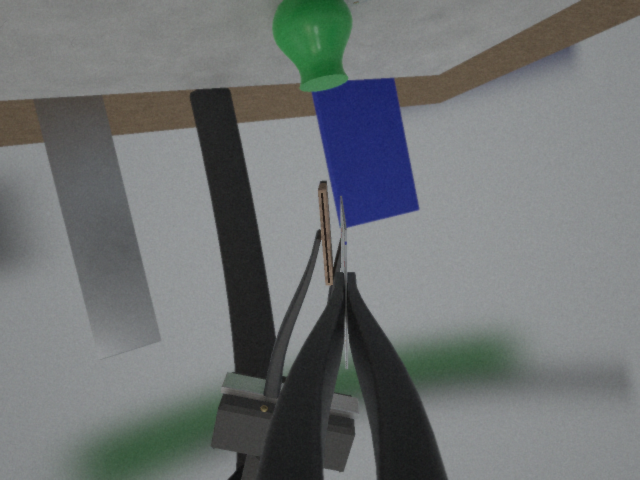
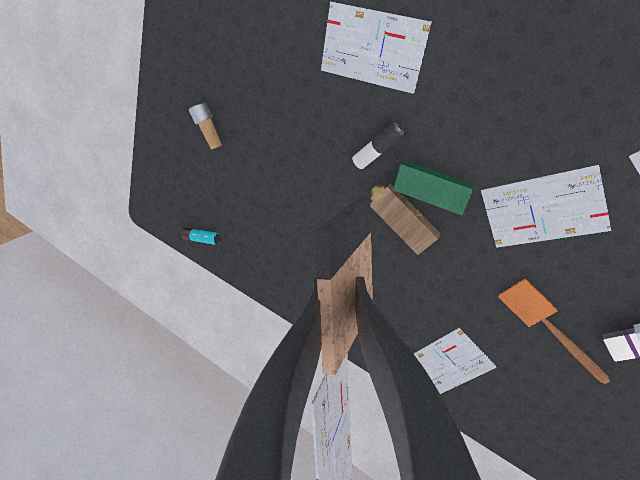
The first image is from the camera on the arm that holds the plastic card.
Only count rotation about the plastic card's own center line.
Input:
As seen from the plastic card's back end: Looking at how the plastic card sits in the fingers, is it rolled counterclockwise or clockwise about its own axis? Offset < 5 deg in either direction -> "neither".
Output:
neither
